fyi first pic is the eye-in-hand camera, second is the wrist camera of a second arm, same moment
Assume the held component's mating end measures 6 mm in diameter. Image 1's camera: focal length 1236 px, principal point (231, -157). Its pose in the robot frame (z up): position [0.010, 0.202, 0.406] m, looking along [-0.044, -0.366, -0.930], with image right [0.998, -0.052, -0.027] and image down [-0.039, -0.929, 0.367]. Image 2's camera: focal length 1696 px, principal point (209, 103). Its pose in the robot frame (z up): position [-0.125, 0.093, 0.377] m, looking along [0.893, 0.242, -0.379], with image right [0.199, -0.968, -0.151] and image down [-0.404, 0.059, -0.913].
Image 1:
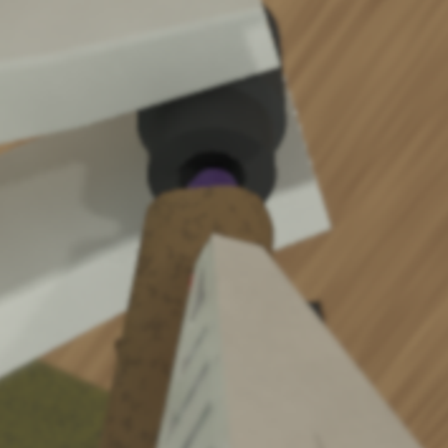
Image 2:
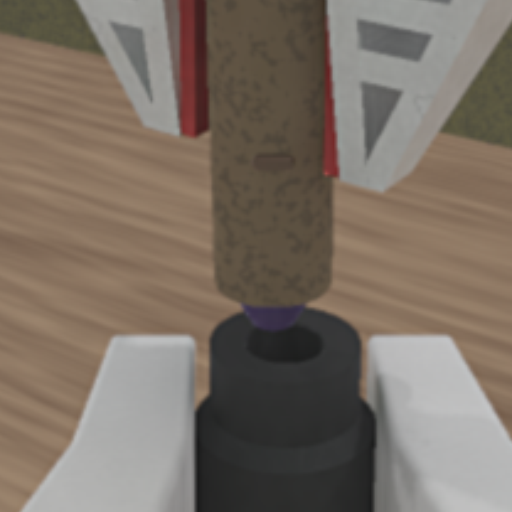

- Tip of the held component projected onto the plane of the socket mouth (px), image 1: (215, 168)
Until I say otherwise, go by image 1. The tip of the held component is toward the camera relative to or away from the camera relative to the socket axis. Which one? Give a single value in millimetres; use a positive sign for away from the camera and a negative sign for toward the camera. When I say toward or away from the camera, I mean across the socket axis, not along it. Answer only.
-1.2
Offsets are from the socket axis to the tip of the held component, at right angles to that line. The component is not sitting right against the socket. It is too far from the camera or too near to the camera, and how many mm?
Too near to the camera, by 1.2 mm.
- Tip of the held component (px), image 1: (215, 184)
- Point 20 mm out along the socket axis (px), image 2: (286, 133)
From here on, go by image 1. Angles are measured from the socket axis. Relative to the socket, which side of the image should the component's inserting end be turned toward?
Left
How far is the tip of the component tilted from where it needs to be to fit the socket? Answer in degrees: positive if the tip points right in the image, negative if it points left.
+6°
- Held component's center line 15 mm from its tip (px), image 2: (272, 169)
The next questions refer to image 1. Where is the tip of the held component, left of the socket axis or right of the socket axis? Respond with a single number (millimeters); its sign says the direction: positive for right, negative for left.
0.4
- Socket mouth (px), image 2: (285, 342)
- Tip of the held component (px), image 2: (273, 316)
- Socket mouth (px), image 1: (211, 177)
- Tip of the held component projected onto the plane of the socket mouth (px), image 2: (273, 338)
